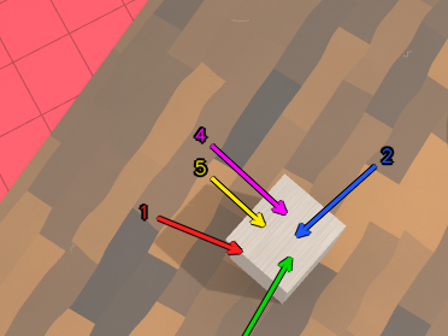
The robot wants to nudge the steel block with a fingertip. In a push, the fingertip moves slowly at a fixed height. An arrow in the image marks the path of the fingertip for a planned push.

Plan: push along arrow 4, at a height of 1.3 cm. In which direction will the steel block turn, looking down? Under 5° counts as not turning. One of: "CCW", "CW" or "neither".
CW
